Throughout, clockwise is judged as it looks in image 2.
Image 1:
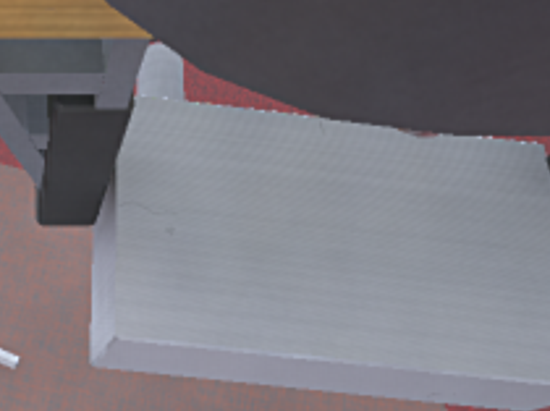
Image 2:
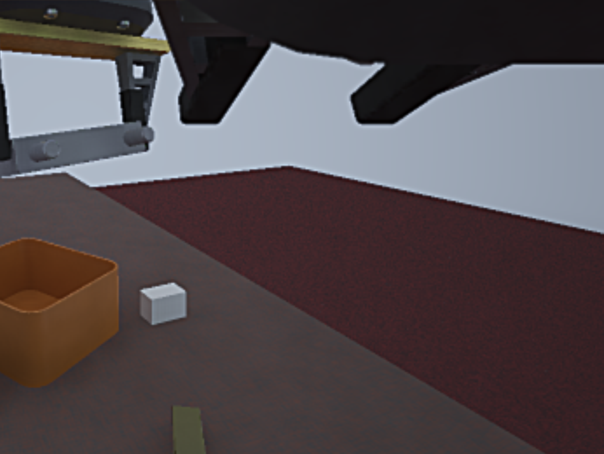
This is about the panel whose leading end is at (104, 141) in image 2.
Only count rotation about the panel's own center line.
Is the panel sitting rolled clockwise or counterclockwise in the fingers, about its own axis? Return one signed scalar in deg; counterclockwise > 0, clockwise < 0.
+5
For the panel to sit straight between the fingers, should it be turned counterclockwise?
No
